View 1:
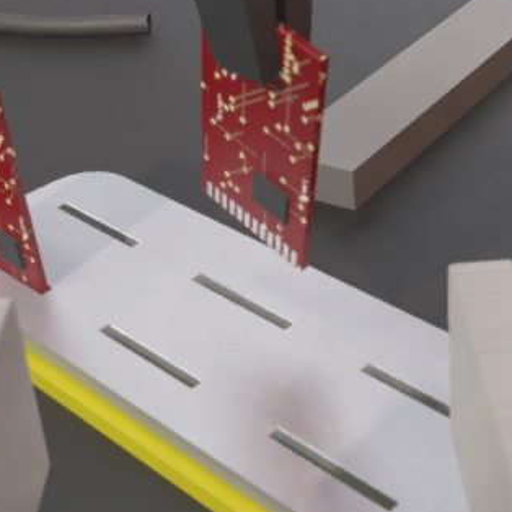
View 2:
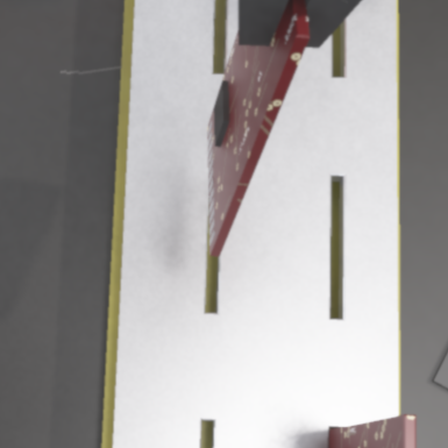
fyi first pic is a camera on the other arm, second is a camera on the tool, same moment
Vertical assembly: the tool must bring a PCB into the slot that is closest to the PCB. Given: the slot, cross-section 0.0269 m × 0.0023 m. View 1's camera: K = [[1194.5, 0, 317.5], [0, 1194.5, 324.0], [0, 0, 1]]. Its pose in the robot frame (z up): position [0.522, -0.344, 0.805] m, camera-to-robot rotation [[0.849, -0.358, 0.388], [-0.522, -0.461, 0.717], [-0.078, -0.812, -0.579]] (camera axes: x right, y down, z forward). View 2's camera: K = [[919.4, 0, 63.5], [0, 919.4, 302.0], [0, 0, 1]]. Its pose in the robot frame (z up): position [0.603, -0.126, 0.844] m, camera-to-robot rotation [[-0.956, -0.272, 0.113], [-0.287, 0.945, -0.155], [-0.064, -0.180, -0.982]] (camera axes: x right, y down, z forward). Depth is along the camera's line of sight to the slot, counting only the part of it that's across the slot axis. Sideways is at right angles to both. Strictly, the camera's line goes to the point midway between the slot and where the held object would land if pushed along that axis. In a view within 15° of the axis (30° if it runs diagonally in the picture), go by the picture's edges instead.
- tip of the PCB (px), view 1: [253, 228]
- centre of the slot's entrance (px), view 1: [240, 299]
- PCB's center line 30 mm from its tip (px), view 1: [259, 105]
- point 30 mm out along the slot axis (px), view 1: [220, 159]
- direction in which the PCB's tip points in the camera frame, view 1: [-0.07, 0.60, 0.80]
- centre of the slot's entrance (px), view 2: [213, 240]
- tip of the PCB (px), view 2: [212, 190]
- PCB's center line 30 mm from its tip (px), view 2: [258, 63]
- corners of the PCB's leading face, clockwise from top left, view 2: [206, 128], [216, 129], [219, 257], [209, 256]
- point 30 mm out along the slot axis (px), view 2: [232, 191]
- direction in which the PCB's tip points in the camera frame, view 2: [-0.07, 0.48, 0.88]
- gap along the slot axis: 16.6 mm
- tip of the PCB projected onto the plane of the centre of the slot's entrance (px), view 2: [204, 217]
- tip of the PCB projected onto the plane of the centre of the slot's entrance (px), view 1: [263, 303]

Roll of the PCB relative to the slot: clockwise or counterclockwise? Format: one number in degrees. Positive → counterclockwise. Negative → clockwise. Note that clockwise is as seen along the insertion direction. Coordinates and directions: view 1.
0.0

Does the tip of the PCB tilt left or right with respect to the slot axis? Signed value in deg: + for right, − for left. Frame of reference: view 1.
-6.4

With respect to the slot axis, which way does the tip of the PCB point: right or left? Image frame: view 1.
left

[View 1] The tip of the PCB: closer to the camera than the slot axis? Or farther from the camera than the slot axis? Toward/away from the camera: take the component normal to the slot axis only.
closer

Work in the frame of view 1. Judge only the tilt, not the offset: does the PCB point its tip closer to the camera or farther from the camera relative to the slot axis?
farther

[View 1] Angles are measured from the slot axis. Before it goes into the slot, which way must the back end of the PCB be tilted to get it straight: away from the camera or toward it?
The back end must be tilted 18.6° away from the camera.

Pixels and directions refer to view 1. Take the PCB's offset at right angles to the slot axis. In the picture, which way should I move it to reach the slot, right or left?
left

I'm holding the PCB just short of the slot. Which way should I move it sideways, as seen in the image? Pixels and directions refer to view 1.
Left.
